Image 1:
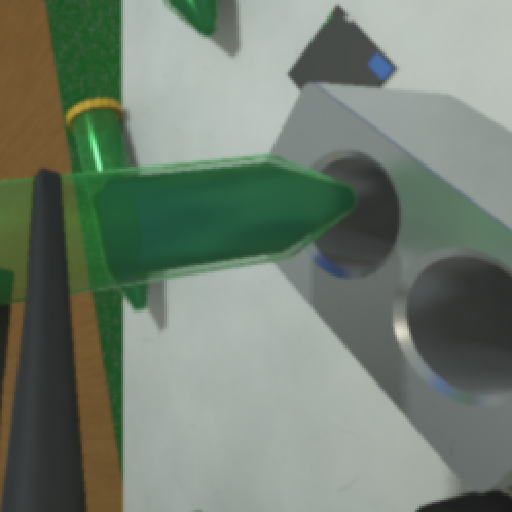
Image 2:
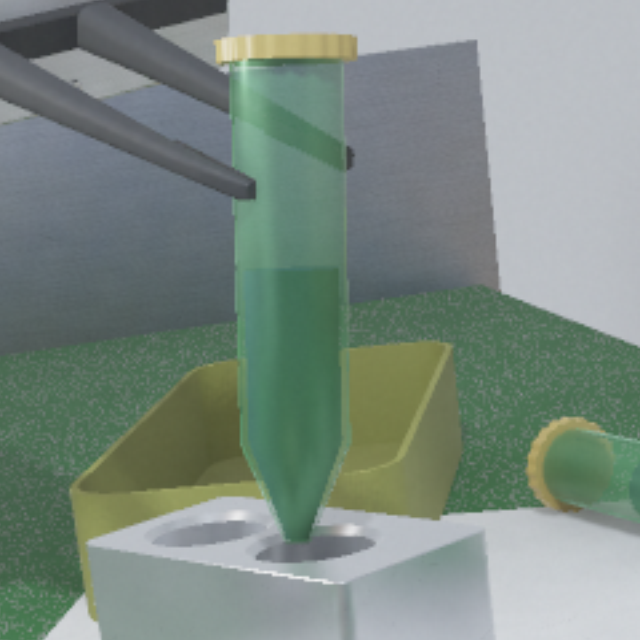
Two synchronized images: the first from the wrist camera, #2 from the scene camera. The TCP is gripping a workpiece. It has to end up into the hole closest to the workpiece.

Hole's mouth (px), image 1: [343, 214]
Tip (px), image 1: [348, 197]
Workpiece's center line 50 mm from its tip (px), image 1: [176, 219]
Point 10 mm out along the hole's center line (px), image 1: [314, 214]
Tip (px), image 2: [297, 541]
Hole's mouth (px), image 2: [314, 543]
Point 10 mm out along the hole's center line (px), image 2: [309, 503]
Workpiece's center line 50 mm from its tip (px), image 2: [292, 332]
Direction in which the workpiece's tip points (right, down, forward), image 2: [0.03, 0.98, 0.18]
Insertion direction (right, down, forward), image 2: [0.12, 0.96, 0.26]
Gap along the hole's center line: 2 mm
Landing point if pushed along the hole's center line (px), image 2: [298, 549]
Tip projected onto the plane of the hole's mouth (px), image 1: [353, 197]

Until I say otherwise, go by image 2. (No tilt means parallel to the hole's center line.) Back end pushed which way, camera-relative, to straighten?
Toward the camera.

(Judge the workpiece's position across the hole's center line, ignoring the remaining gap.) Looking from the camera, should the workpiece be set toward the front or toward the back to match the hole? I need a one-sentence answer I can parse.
It should be set toward the back.

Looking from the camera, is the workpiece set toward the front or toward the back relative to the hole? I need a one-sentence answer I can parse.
It is set toward the front.

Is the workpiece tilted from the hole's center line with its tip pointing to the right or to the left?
Left

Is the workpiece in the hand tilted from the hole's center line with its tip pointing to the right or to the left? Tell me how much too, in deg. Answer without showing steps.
Left, 6°

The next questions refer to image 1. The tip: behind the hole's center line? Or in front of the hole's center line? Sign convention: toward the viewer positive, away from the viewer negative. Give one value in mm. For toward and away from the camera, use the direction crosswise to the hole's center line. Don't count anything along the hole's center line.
3

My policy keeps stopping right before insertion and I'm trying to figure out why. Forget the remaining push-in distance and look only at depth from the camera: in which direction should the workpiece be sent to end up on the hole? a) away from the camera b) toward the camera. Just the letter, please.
a
